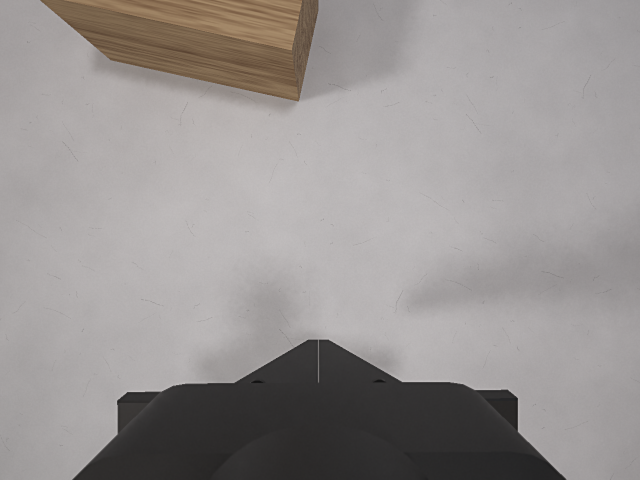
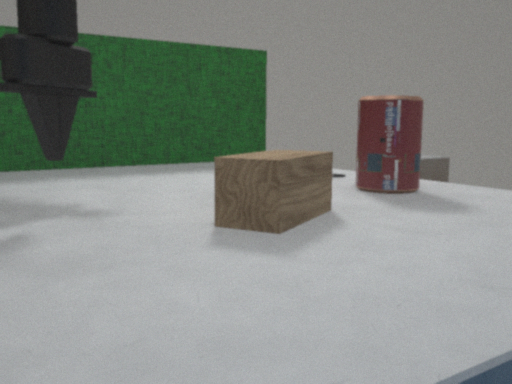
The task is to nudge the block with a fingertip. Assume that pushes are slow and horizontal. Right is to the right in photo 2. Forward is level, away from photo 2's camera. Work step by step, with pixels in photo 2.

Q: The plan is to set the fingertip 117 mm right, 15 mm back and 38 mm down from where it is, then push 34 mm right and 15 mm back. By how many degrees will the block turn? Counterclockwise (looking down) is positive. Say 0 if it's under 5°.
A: Center of mass: (278, 186)
Path: (197, 210) to (240, 214)
Looking along the push, its line passes 54 mm right of the center of mass.
Pushing on the right turns it counterclockwise.
Answer: 18
